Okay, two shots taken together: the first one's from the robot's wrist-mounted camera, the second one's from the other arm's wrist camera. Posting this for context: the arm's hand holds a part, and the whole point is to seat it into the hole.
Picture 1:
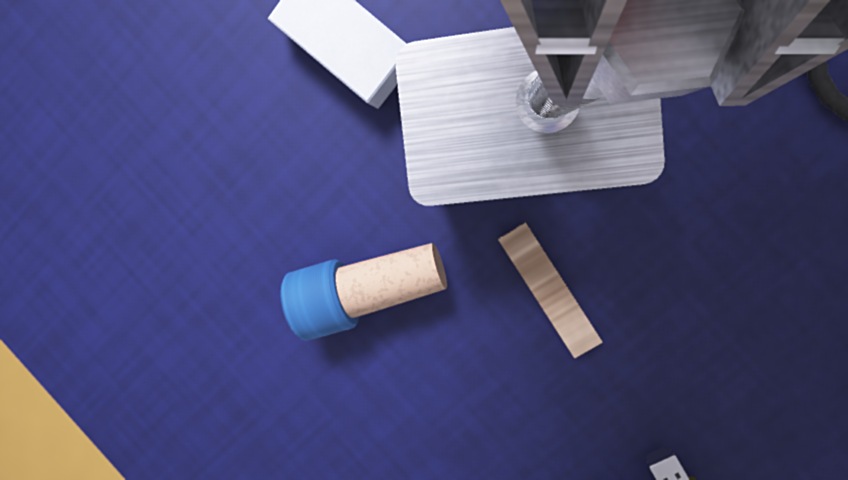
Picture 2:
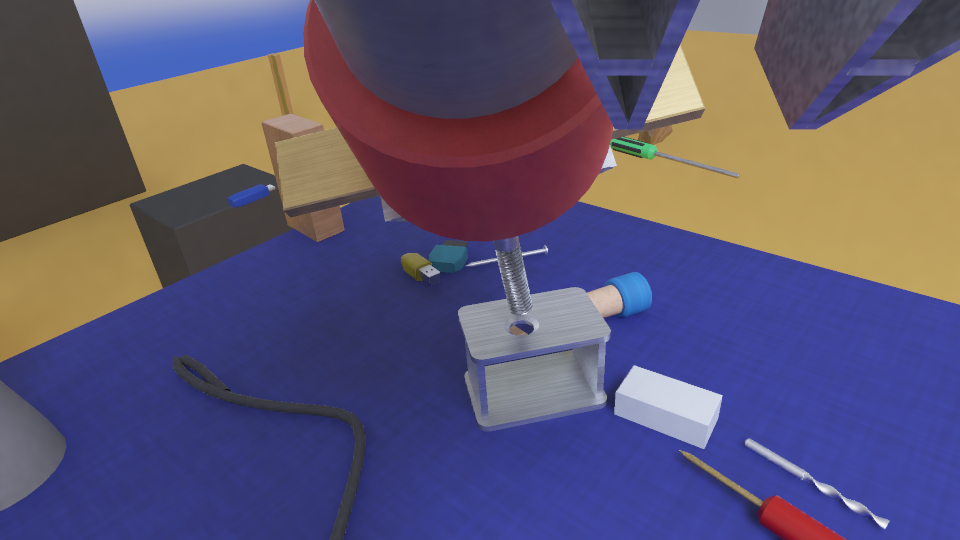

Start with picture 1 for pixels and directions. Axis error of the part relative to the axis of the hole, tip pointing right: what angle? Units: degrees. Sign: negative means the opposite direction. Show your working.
Tip at (549, 96)
50 mm back along its center line: (634, 40)
If it were straight, that would be at (576, 39)
The difference has a component of 59.4 px right
At about 8.1 px/mm, that's 59.4 / 8.1 = 7.3 mm
Its top leans asin(7.3 / 50) = 8° that way, so its tip points left
Final answer: -8
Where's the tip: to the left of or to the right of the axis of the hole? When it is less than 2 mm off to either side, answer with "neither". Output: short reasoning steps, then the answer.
Tip at (549, 96), hole at (547, 100)
Gap along the axis ≈ 8.1 mm
Pushed straight in, it lands at (547, 101)
Its miss has a component of 0.6 px left
Scale that way ≈ 4.48 px/mm
Offset = 0.6 / 4.48 = 0.1 mm
Final answer: neither
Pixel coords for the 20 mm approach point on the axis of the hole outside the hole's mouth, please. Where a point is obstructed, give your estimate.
(554, 86)
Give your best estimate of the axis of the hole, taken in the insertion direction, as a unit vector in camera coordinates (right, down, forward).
[0.15, -0.10, 0.98]
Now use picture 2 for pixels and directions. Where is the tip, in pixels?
(521, 309)
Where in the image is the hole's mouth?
(521, 325)
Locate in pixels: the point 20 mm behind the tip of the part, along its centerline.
(512, 268)
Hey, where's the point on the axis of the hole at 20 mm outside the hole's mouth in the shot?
(520, 285)
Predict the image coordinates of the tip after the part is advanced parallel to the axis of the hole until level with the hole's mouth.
(521, 324)
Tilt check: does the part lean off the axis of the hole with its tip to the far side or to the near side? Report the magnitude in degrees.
Far side, 1 deg
